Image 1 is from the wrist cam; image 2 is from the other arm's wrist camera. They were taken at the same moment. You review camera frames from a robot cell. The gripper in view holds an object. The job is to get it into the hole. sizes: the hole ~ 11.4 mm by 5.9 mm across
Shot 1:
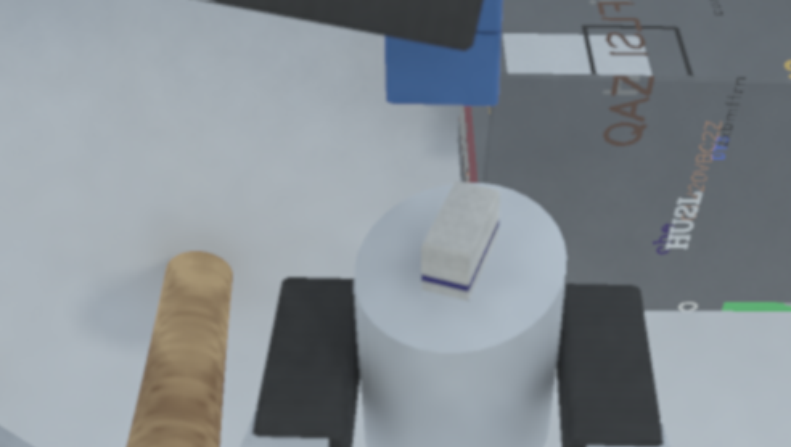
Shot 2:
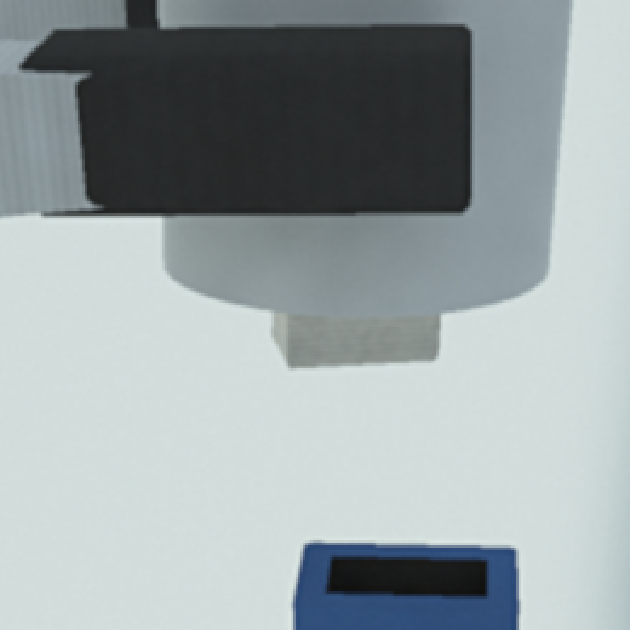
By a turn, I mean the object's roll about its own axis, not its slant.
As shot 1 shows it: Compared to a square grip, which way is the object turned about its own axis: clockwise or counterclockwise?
Clockwise
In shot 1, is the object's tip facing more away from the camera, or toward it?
Toward
